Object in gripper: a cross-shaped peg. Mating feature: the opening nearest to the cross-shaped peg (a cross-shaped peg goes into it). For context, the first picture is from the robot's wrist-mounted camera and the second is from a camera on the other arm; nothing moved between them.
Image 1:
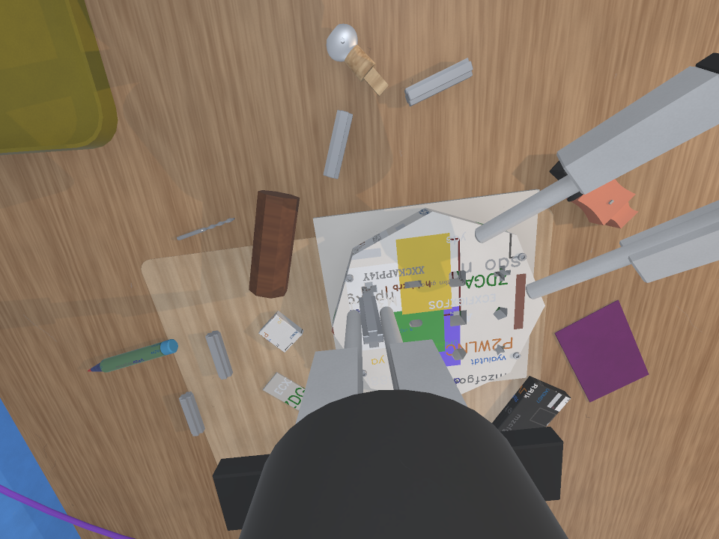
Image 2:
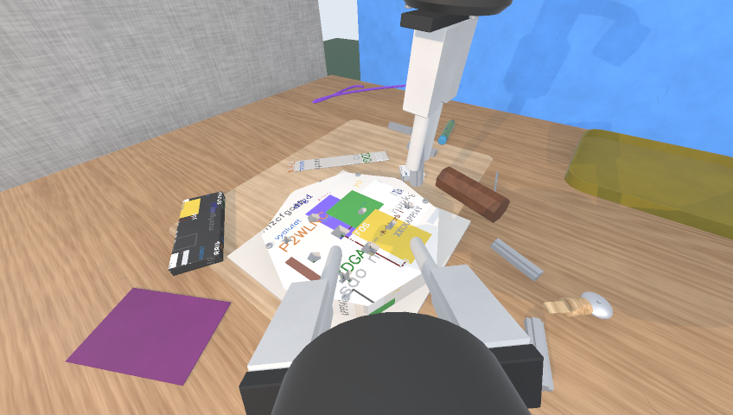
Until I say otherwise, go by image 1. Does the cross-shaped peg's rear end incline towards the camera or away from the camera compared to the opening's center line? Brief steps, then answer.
If it were straight, the cross-shaped peg would be seen about 25° from end-on
It's seen about 29° from end-on
Its rear end leans 29 - 25 = 4° away from the camera, so its tip points towards the camera
=> away
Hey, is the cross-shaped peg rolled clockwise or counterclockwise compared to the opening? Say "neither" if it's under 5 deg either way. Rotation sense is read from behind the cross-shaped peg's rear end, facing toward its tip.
neither
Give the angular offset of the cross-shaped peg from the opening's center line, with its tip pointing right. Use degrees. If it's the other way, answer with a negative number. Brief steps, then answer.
Tip at (367, 299)
30 mm back along its center line: (370, 323)
If it were straight, that would be at (369, 320)
The difference has a component of 1.4 px right
At about 1.66 px/mm, that's 1.4 / 1.66 = 0.8 mm
Its rear end leans asin(0.8 / 30) = 2° that way, so its tip points left
=> -2
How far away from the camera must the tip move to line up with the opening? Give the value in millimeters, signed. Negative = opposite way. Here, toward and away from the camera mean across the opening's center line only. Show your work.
Image 1: tip at (367, 299), opening at (369, 289)
Image 2: tip at (416, 183), opening at (408, 204)
Let g be the gap along the axis, d the offset away from image 1's camera, and s the offset to the right in image 1
s ≈ -2.3 mm
In image 1 it looks 6.7 mm out along the axis: 0.39 g + 0.92 d + 0.01 s = 6.7
In image 2 it looks 21.1 mm out along the axis: 0.75 g + 0.28 d - 0.59 s = 21.1
Solving: g = 28.0 mm, d = -4.6 mm
=> 4.6
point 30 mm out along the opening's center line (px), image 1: (371, 306)
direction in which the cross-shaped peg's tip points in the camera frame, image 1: [-0.06, -0.39, 0.92]
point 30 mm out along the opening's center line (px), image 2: (411, 181)
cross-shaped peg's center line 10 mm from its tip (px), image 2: (416, 174)
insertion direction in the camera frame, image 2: [0.03, 0.74, 0.67]
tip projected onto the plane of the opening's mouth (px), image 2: (413, 205)
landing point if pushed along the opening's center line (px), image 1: (365, 284)
